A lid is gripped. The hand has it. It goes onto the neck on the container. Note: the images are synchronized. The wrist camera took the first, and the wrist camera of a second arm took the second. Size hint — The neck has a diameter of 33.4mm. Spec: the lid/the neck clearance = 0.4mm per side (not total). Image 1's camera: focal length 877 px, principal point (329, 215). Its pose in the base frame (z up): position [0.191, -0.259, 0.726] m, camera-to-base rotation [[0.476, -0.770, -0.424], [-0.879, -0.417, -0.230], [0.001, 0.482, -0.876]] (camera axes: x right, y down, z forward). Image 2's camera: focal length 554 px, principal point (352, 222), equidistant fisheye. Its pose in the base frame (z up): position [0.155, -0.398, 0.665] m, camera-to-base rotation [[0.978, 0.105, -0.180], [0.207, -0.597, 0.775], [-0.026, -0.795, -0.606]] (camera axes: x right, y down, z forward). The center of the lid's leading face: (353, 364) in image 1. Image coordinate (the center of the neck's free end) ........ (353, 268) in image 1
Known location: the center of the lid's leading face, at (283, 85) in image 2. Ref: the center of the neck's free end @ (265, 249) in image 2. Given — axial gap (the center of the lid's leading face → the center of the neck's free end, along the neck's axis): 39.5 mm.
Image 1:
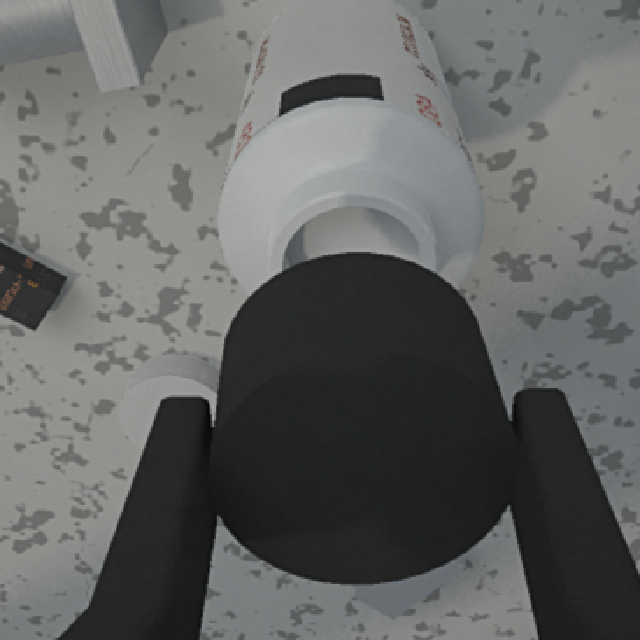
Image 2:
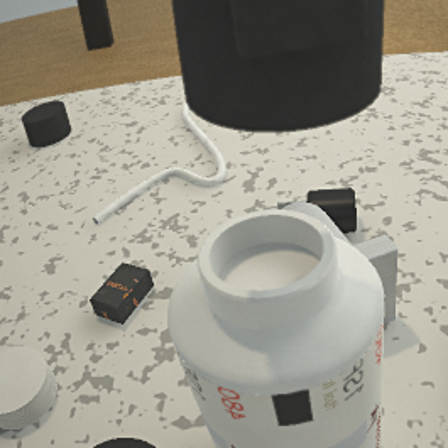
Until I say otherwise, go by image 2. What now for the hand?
Shift the lid 8.0 mm left and 1.8 mm towards the camera. Then guide it straight on.
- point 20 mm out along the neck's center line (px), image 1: (355, 330)
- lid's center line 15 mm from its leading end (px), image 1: (360, 432)
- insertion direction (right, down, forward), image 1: [0.00, -0.48, 0.88]
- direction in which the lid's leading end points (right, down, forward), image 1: [-0.04, -0.46, 0.89]
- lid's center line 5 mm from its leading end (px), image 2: (281, 62)
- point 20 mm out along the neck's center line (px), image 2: (254, 177)
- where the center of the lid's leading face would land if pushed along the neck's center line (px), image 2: (298, 240)
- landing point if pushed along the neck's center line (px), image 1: (348, 231)
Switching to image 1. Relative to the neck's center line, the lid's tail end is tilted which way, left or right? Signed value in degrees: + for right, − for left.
2.1
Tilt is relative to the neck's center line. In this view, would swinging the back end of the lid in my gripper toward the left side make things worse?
No
